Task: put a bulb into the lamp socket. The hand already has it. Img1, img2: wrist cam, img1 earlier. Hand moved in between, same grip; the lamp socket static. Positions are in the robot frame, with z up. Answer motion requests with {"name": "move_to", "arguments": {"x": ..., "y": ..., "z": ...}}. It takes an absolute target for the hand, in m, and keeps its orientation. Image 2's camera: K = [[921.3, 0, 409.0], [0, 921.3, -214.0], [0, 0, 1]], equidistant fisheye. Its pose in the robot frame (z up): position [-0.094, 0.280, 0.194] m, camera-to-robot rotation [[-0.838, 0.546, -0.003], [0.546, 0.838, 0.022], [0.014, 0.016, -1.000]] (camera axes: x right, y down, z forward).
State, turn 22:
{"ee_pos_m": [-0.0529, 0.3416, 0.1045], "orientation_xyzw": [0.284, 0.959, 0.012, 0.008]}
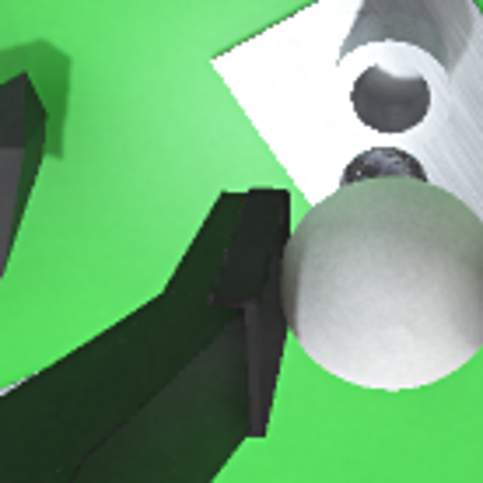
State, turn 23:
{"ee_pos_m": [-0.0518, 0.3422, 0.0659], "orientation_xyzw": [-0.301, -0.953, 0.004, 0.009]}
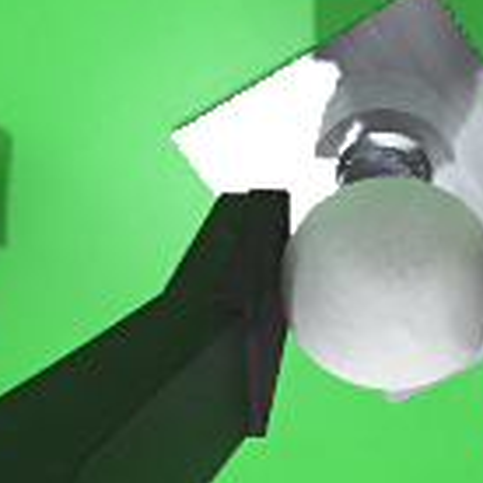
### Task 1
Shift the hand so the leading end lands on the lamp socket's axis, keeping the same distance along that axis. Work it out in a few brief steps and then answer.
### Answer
Now at [-0.0518, 0.3422, 0.0659]
Move by [-0.0002, -0.0001, 0.0000]
x: -0.0518 - 0.0002 = -0.0520
y: 0.3422 - 0.0001 = 0.3421
z: 0.0659 + 0.0000 = 0.0659
Answer: {"name": "move_to", "arguments": {"x": -0.0520, "y": 0.3421, "z": 0.0659}}
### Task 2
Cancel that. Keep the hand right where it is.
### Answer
{"name": "move_to", "arguments": {"x": -0.0518, "y": 0.3422, "z": 0.0659}}
